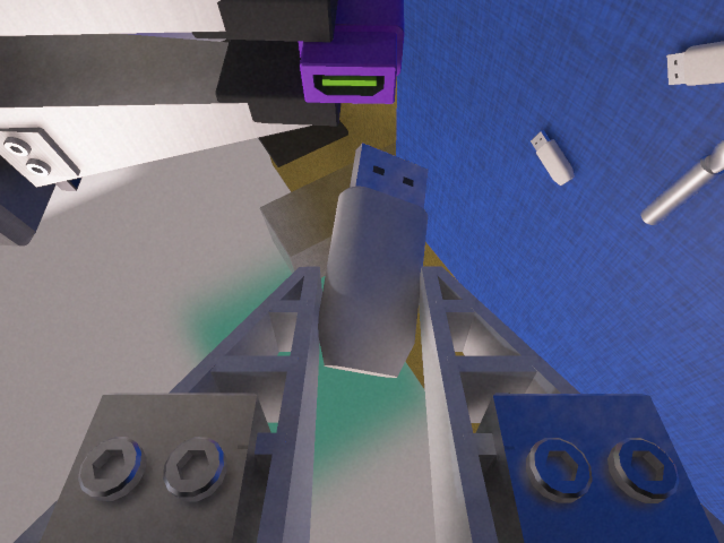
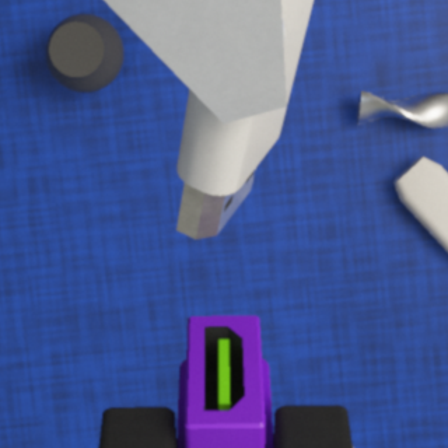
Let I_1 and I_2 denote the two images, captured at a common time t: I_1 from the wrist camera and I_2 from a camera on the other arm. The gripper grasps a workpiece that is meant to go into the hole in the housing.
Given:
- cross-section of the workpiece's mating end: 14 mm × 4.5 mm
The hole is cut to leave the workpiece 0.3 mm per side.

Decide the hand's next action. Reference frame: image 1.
Swing the workpiece's tail end 6 degrees right and 9 degrees toward the camera, pivoting on its leading end. Roll it 27 degrees counterclockwise, as seen from its tail end. Move the workpiece 0.0087 m left and 0.0006 m away from the camera. Then guide it straight in.

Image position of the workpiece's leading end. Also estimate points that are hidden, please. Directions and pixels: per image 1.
(390, 160)

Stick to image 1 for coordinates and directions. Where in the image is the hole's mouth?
(349, 85)

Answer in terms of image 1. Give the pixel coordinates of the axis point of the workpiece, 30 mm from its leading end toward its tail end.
(368, 316)

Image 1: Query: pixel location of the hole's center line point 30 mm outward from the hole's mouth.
(341, 205)

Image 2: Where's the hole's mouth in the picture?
(224, 366)

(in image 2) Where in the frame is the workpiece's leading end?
(218, 205)

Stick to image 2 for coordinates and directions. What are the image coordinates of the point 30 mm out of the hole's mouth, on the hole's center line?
(221, 183)

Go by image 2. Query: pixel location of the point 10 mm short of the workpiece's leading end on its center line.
(230, 146)

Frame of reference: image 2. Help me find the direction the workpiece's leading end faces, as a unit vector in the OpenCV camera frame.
[-0.14, 0.72, 0.67]

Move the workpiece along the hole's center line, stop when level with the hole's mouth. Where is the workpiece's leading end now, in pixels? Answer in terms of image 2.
(220, 319)

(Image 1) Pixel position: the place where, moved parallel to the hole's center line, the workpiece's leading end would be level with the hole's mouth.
(390, 84)

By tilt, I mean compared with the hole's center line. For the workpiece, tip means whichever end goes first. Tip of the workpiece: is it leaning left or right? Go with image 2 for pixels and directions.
Left.
